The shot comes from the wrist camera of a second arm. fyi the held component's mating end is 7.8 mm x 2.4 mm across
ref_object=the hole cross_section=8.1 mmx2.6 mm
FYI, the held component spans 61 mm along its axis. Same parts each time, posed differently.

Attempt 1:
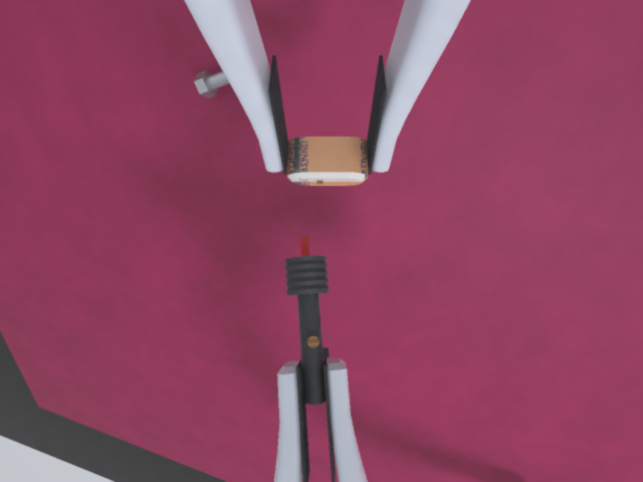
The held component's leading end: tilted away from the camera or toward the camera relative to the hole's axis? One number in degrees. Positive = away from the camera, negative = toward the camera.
8.2
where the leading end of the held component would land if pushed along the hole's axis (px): (304, 180)

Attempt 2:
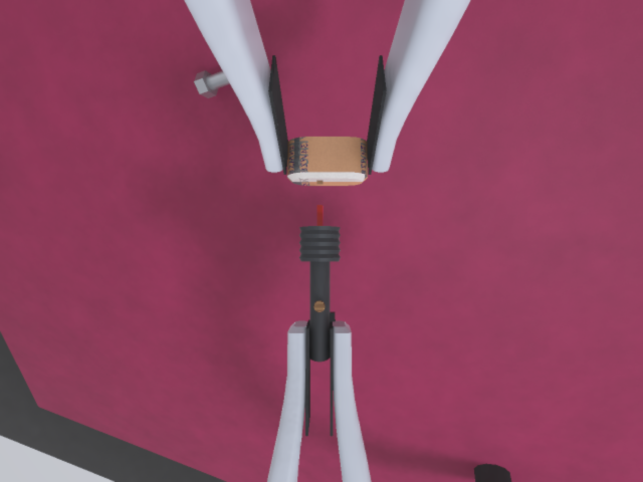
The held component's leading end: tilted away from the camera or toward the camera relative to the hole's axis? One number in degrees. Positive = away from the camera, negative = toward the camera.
0.0
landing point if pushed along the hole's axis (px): (320, 182)

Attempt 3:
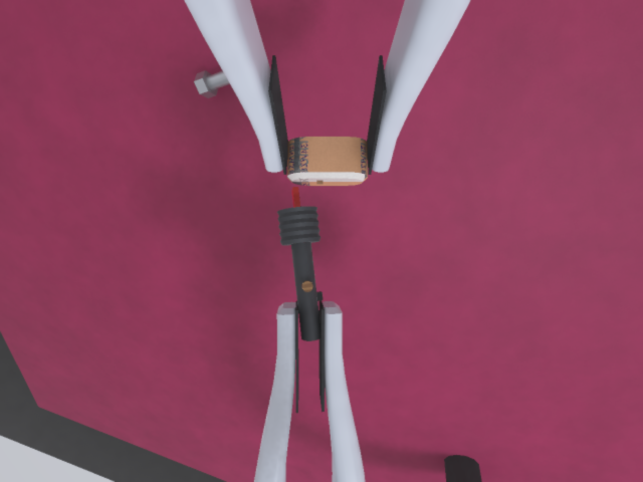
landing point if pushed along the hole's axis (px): (295, 182)

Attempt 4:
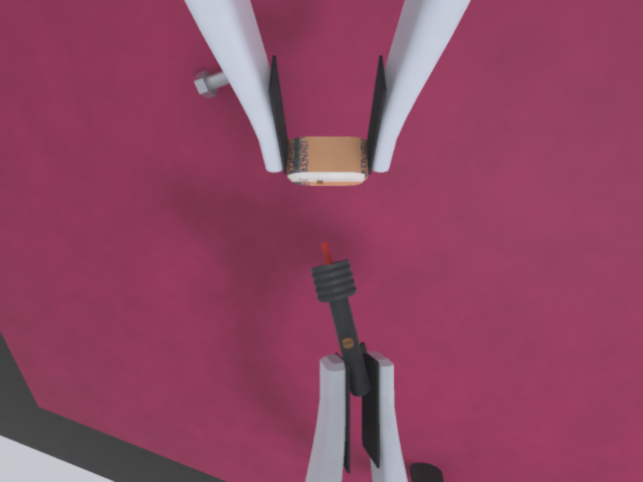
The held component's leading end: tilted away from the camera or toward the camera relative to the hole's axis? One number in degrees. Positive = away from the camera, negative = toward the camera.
-1.1
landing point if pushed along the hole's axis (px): (324, 182)

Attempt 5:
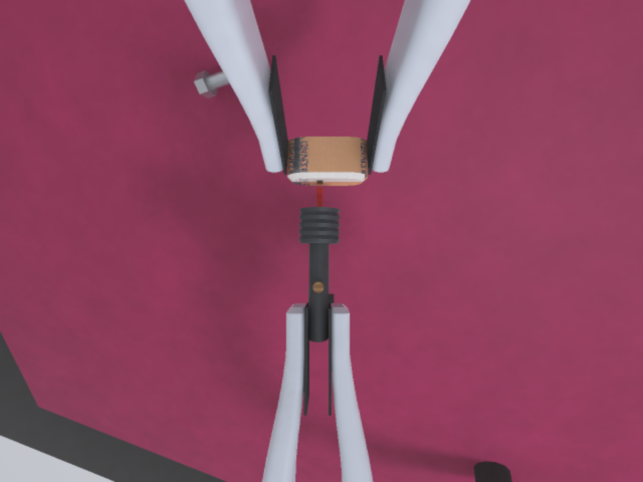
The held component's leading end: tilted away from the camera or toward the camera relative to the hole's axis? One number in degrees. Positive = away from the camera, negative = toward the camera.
-0.2
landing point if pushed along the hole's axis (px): (319, 182)
